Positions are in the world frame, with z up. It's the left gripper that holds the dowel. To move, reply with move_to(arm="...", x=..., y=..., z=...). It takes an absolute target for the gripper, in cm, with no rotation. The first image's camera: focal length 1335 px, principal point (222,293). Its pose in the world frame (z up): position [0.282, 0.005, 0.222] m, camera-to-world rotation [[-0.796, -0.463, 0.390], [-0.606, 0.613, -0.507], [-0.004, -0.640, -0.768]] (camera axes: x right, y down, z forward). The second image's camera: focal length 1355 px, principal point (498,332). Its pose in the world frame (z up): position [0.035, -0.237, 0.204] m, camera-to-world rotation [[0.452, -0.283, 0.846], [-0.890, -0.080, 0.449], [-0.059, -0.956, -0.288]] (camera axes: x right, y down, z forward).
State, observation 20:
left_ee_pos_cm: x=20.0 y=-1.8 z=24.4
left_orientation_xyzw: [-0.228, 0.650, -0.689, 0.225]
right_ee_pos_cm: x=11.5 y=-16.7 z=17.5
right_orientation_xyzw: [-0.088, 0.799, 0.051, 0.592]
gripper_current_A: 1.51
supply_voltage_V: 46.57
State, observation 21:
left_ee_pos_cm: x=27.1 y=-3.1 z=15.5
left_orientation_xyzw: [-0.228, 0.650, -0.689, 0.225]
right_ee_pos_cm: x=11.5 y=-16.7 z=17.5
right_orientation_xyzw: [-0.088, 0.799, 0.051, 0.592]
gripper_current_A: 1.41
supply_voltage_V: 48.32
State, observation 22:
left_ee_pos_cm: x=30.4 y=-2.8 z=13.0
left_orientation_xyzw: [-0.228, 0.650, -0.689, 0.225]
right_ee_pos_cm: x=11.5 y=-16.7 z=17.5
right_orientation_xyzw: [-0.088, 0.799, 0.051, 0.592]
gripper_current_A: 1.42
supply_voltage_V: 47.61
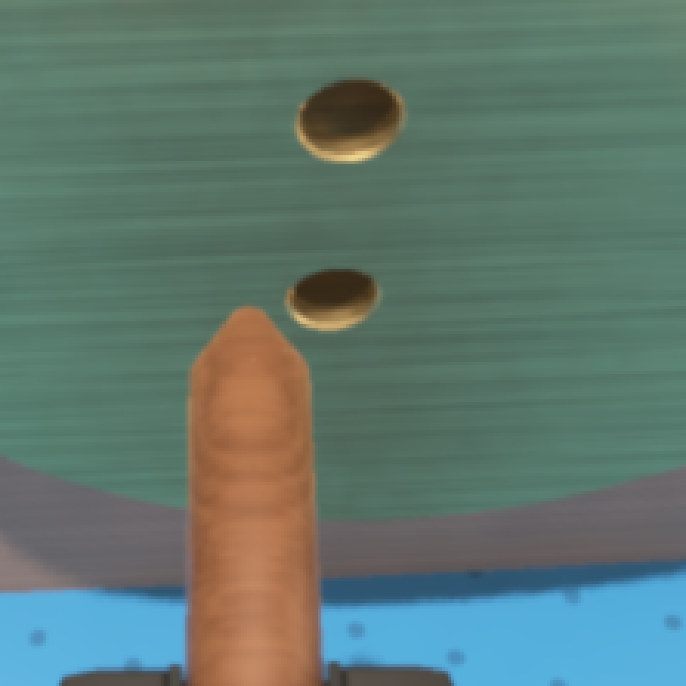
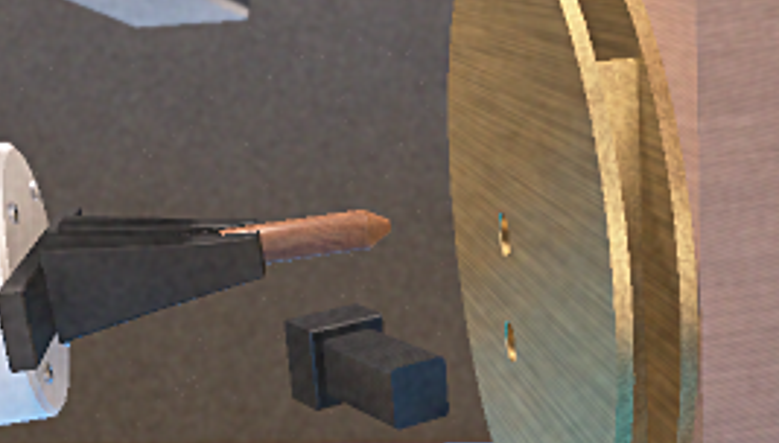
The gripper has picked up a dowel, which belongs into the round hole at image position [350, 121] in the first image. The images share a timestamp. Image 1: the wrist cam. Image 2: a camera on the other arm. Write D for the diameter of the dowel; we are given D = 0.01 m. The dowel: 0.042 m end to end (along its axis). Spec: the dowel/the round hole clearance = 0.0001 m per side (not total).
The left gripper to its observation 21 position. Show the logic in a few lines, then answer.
Now at x=30.4 y=-2.8 z=13.0
Move by x=-3.3 y=-0.3 z=2.5
x: 30.4 - 3.3 = 27.1
y: -2.8 - 0.3 = -3.1
z: 13.0 + 2.5 = 15.5
Answer: move_to(arm="left", x=27.1, y=-3.1, z=15.5)
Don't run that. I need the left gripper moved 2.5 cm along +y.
move_to(arm="left", x=30.4, y=-0.3, z=13.0)
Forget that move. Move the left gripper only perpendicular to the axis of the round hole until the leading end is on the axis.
move_to(arm="left", x=29.5, y=-3.6, z=12.7)
